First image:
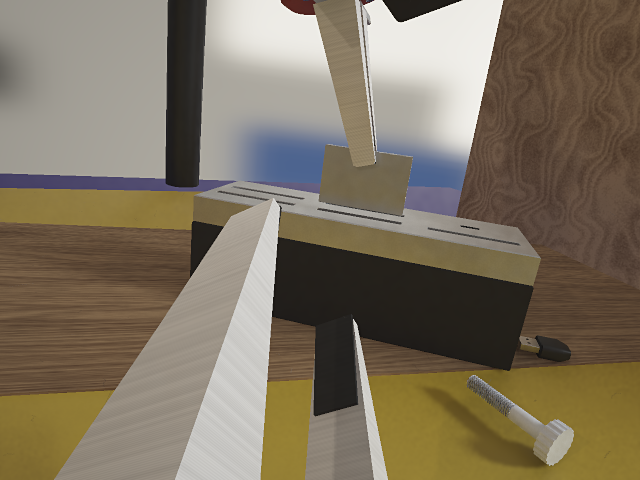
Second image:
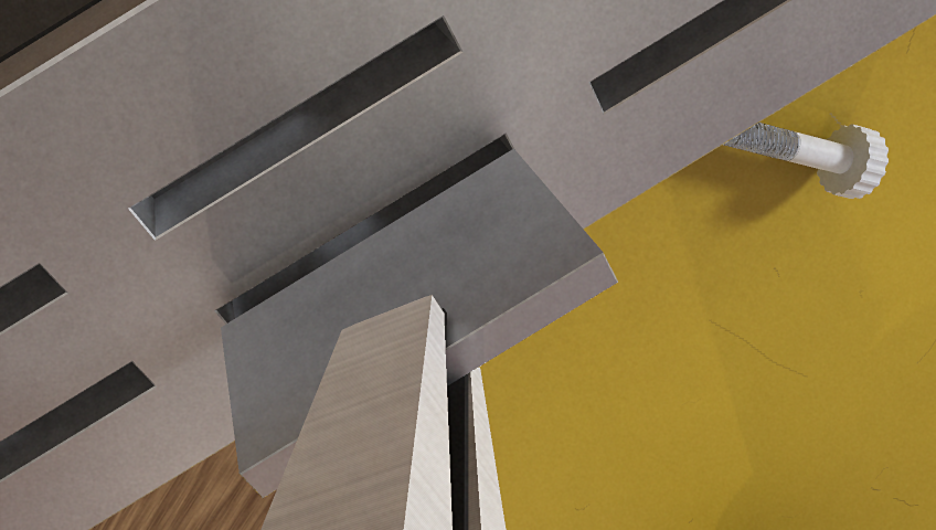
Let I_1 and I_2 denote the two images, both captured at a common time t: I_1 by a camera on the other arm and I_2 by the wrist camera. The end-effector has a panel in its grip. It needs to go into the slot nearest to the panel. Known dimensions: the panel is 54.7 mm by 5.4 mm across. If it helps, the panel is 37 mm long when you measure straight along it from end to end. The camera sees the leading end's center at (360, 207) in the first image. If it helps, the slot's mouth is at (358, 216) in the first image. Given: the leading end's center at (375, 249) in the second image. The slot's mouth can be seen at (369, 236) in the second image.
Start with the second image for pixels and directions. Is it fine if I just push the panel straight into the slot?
Yes. It's lined up and straight, so guide it straight in.
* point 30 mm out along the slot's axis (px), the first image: (365, 169)
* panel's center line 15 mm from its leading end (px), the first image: (363, 185)
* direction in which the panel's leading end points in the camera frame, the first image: [-0.12, 0.95, 0.29]
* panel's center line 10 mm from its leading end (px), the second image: (388, 279)
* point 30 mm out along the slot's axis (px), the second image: (411, 331)
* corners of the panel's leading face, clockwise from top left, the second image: (220, 326), (513, 148), (527, 174), (239, 349)
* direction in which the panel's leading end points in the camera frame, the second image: [-0.28, -0.47, 0.84]
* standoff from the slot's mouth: 5.3 mm
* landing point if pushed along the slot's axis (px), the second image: (368, 235)
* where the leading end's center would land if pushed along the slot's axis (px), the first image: (359, 215)
